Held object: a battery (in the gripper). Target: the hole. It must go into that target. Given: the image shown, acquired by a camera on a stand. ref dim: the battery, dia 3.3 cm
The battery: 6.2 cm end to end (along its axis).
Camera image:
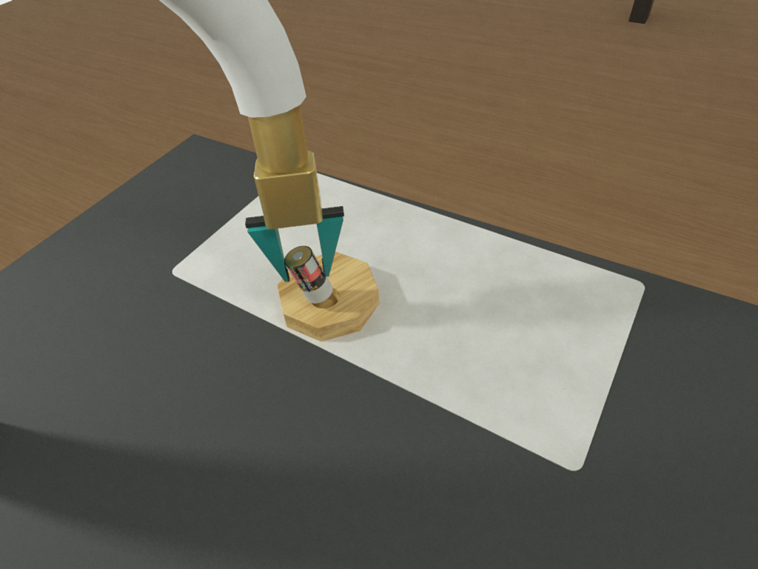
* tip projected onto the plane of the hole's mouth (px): (321, 301)
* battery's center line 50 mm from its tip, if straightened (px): (313, 261)
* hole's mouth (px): (324, 297)

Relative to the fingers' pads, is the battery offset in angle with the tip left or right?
right
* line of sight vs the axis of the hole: 42°

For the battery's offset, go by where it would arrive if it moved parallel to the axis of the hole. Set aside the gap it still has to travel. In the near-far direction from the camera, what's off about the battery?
It's too near the camera.

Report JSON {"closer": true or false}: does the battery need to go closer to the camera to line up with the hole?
{"closer": false}
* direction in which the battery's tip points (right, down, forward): [0.29, 0.63, 0.71]

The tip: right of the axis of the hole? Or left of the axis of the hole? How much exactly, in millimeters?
left, 5.0 mm

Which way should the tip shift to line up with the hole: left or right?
right

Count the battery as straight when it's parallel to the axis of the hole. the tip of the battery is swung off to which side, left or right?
right

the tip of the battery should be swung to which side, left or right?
left
